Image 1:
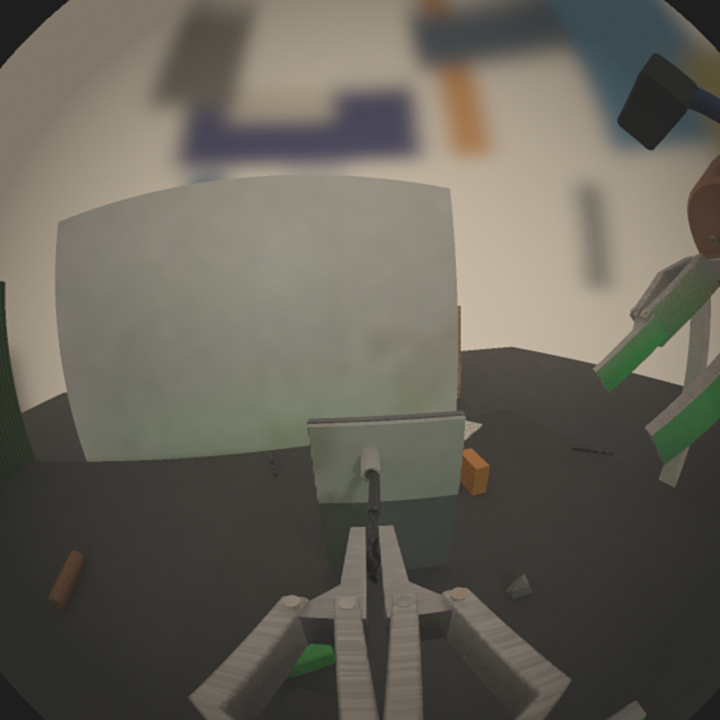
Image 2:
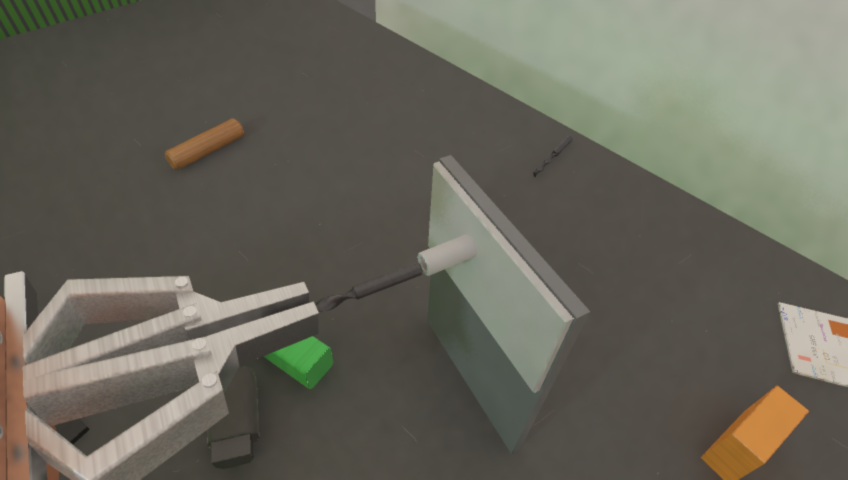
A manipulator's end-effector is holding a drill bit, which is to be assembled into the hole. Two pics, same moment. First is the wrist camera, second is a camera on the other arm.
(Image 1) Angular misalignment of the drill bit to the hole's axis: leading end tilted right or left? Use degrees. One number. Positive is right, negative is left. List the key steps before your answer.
Leading end at [374, 475]
50 mm back along its center line: [373, 543]
If it were straight, that would be at [379, 540]
The difference has a component of 6.0 px left
At about 2.52 px/mm, that's 6.0 / 2.52 = 2.4 mm
Its rear end leans asin(2.4 / 50) = 3° that way, so its leading end points right
Answer: +3
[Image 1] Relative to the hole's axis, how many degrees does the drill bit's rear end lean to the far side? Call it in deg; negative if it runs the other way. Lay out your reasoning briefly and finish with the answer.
If it were straight, the drill bit would be seen about 33° from end-on
It's seen about 34° from end-on
Its rear end leans 34 - 33 = 1° to the far side, so its leading end points to the near side
Answer: +1
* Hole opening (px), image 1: [371, 475]
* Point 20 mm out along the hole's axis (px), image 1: [372, 496]
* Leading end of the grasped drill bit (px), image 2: [420, 268]
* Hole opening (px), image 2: [423, 264]
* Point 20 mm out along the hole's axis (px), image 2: [382, 281]
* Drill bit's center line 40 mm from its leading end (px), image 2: [333, 301]
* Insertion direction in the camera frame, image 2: [0.88, -0.34, 0.35]
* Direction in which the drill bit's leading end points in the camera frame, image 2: [0.90, -0.32, 0.30]
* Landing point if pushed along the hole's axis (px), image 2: [425, 266]
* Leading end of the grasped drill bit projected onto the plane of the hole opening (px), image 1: [374, 473]
